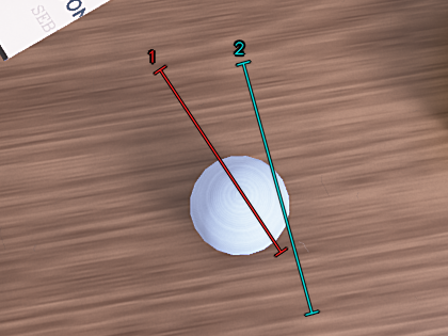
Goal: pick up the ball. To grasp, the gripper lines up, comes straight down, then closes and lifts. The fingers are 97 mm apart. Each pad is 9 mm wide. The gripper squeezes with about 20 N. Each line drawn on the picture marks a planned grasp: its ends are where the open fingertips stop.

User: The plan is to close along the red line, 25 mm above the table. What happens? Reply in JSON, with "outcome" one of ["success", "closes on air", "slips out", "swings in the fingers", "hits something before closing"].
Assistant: {"outcome": "success"}
